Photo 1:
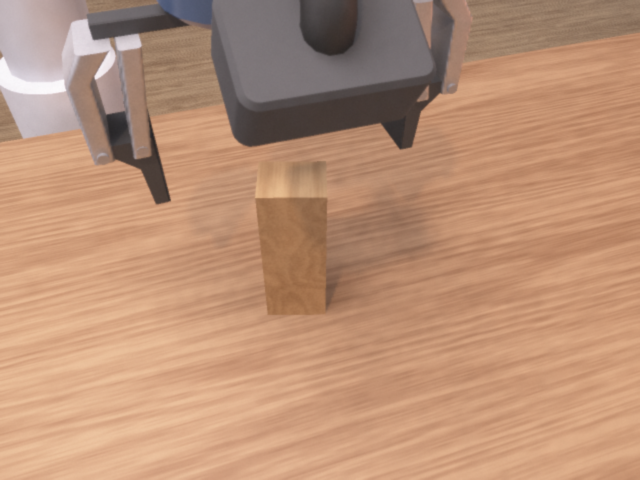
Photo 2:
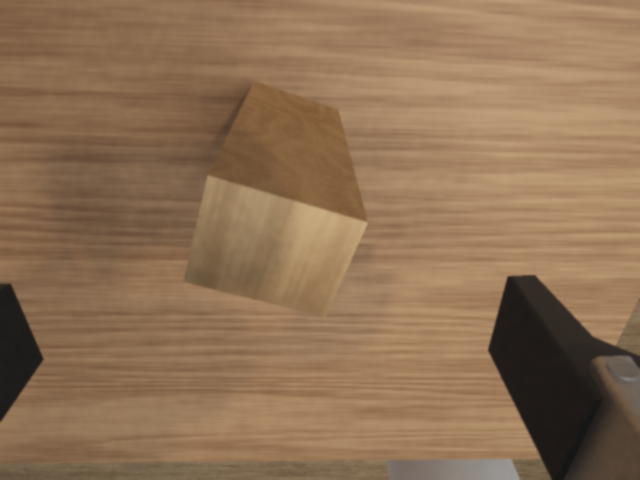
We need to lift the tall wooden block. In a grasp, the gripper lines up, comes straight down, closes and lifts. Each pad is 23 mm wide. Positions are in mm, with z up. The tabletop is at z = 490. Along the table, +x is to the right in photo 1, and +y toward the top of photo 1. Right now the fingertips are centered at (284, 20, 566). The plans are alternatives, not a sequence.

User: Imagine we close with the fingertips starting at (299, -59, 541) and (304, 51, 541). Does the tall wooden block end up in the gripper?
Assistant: Yes

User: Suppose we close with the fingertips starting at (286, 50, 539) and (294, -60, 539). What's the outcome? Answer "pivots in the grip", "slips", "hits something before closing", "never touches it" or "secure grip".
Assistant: secure grip

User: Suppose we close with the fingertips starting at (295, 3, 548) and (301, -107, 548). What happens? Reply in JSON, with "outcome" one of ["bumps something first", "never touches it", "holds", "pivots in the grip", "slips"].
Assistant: {"outcome": "bumps something first"}

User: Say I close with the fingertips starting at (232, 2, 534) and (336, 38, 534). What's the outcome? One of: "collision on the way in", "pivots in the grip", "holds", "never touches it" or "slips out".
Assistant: slips out

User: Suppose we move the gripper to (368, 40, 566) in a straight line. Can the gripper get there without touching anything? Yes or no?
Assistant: No

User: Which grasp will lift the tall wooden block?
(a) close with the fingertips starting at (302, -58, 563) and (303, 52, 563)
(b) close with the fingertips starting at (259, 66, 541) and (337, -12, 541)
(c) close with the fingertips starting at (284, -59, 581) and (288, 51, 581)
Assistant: (a)

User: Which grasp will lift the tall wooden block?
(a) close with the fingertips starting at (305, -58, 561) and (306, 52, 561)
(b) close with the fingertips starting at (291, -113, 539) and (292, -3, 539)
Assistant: (a)

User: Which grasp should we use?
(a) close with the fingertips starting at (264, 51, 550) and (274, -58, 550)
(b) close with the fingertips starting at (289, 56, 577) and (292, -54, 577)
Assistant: (a)

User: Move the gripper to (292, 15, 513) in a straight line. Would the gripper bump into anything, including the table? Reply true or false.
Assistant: false

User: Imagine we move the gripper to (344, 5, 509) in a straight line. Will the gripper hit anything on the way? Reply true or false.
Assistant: true

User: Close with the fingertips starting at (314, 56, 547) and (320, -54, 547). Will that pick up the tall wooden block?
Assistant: No.
